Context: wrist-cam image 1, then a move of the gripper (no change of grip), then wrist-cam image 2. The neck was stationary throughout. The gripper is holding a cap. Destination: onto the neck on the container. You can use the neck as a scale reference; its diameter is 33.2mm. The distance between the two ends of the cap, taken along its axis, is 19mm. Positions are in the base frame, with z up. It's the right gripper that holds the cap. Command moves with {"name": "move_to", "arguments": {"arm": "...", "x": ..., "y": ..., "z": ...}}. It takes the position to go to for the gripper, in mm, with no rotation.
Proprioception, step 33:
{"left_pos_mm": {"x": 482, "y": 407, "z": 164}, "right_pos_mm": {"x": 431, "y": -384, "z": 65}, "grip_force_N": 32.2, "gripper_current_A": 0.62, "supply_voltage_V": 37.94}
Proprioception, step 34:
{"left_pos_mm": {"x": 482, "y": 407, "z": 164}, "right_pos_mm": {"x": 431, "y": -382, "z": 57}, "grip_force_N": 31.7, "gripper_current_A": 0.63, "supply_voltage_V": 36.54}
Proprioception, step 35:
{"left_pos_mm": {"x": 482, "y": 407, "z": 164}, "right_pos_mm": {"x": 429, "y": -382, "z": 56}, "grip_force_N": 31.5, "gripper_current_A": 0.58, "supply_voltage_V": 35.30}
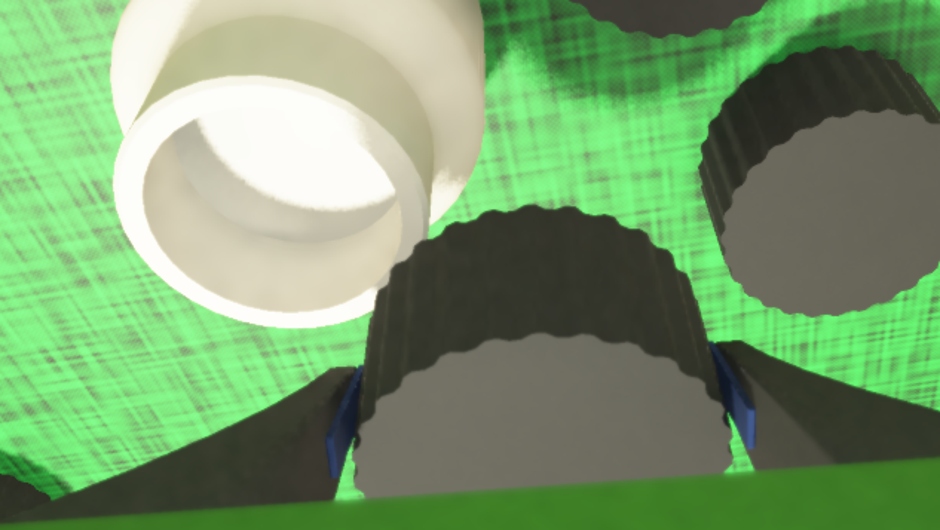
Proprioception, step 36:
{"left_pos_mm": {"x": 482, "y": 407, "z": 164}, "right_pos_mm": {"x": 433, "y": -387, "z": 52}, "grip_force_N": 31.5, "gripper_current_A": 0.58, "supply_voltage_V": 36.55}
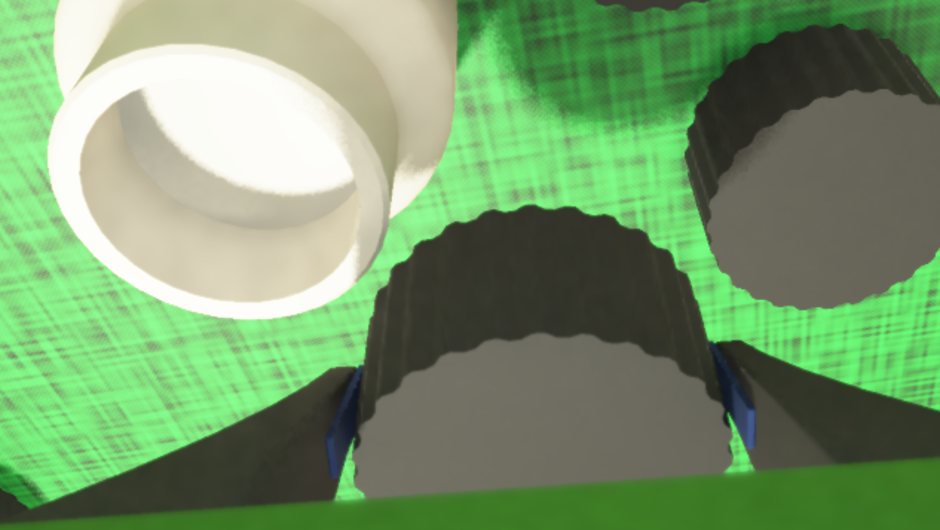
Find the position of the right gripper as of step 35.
{"x": 429, "y": -382, "z": 56}
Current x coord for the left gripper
482
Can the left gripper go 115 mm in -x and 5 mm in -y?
{"name": "move_to", "arguments": {"arm": "left", "x": 367, "y": 402, "z": 164}}
